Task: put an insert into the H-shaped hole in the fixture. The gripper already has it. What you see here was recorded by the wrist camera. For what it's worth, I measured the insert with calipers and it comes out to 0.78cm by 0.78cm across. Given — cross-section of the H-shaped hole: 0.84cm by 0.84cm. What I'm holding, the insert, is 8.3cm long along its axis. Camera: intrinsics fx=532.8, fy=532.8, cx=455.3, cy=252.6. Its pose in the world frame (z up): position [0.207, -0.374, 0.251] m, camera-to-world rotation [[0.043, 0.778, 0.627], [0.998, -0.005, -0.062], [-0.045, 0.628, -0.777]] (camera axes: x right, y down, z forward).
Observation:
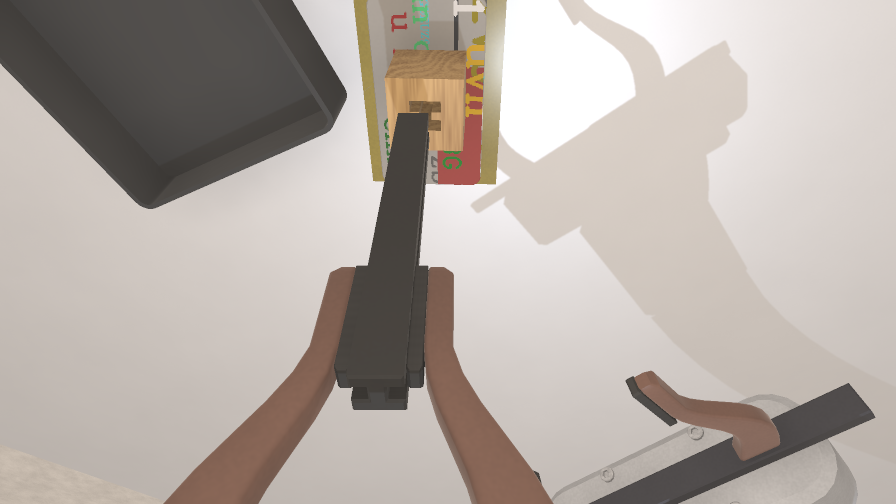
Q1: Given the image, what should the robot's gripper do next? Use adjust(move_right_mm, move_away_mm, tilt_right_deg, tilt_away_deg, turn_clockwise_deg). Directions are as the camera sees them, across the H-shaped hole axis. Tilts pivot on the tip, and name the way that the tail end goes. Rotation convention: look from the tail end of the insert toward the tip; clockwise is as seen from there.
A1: adjust(2.3, -0.7, -3, 1, 0)
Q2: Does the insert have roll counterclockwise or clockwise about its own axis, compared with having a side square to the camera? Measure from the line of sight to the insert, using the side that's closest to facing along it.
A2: Counterclockwise
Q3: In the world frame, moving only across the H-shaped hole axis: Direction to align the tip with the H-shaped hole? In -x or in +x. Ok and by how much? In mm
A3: 0 mm
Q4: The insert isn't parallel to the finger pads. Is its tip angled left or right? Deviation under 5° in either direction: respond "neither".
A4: neither
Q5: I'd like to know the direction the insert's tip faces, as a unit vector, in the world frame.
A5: [0.00, -0.05, -1.00]
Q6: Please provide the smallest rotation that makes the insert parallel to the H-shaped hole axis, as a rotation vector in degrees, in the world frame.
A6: [3, 0, 0]
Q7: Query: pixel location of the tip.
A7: (414, 126)
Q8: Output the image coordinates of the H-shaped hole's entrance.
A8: (425, 116)
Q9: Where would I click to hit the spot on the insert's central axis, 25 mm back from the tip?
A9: (407, 176)
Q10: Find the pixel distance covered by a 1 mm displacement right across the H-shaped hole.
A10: 3.8
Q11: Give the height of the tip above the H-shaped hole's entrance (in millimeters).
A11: 6
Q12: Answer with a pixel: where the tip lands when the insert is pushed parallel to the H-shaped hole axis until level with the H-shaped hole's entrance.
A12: (416, 116)
